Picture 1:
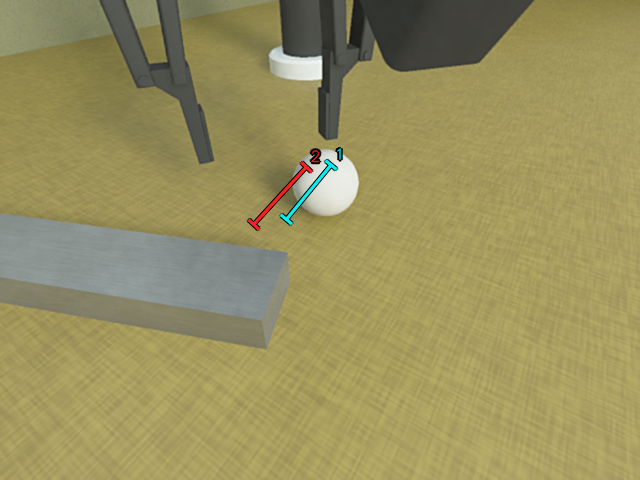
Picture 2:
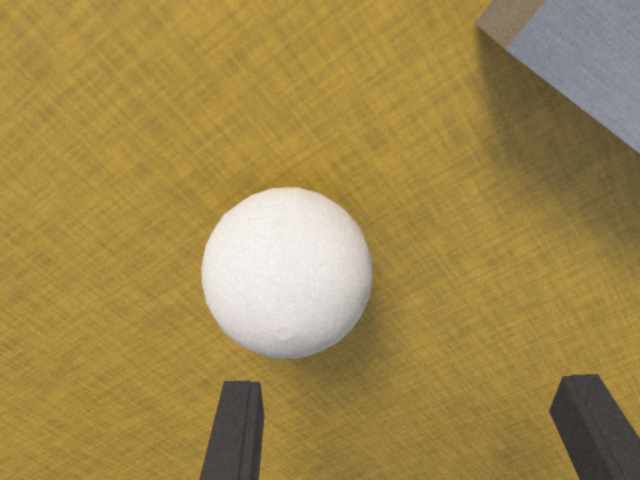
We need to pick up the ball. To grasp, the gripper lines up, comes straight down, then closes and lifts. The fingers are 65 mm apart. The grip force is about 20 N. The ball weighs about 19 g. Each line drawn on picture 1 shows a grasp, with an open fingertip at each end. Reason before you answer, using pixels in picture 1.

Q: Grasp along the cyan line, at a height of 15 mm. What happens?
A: Open fingertips: (286, 219) and (331, 164)
Way in: clear.
The fingers overlap it by 24 mm from their tips.
Width at the pads: 37 mm
Once gripped, the pads press on it about 10° from head-on.
Weight: about 19 g
Center of mass: (325, 183), 9 mm horizontally from the middle of where it's gripped
The pads can hold that.
Answer: It's held firmly, and lifts cleanly.
